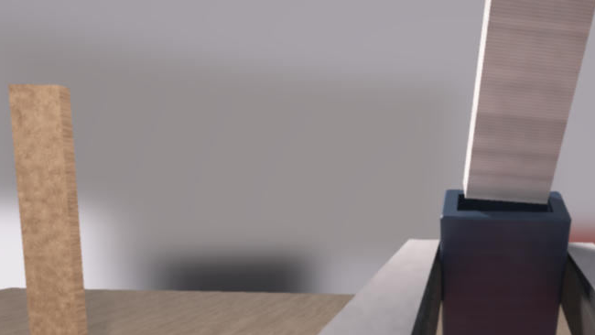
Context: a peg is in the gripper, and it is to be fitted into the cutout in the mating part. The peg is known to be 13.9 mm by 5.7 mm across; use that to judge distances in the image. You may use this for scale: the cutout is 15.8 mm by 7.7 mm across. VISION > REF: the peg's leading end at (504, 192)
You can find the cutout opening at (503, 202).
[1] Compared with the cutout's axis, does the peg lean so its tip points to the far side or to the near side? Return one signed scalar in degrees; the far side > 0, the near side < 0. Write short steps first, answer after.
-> If it were straight, the peg would be seen about 69° from end-on
It's seen about 64° from end-on
Its tail end leans 69 - 64 = 5° to the near side, so its tip points to the far side
Answer: +5
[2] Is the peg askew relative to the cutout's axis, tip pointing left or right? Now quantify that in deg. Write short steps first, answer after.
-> Tip at (504, 192)
20 mm back along its center line: (526, 71)
If it were straight, that would be at (511, 67)
The difference has a component of 15.5 px right
At about 6.75 px/mm, that's 15.5 / 6.75 = 2.3 mm
Its tail end leans asin(2.3 / 20) = 7° that way, so its tip points left
Answer: 7° left
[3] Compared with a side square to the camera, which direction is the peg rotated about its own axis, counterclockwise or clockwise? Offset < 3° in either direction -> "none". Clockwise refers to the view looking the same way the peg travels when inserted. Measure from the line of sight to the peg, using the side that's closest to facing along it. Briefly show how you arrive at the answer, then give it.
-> Across its tip, its midline runs from (464, 189) to (543, 195)
Square to the camera, that would run from (464, 186) to (544, 199)
So it's rolled about 12° counterclockwise
Answer: Counterclockwise
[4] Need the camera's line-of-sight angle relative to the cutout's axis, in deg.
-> 68
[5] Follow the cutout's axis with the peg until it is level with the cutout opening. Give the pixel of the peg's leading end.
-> (504, 199)
